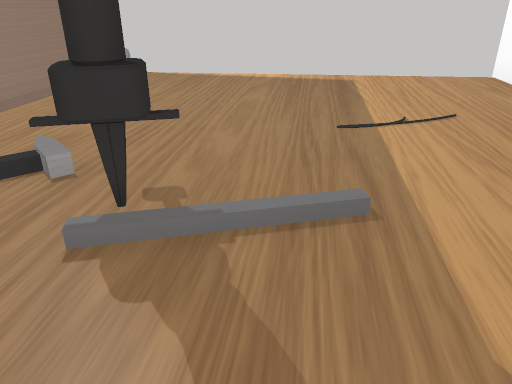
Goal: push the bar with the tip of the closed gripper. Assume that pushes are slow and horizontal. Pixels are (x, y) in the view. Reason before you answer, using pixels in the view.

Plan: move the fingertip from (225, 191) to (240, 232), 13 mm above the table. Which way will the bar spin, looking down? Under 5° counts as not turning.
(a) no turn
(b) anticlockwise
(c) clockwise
Center of mass: (226, 216)
Looking along the push, its line passes 6 mm left of the center of mass.
Pushing on the left turns it clockwise.
Answer: c
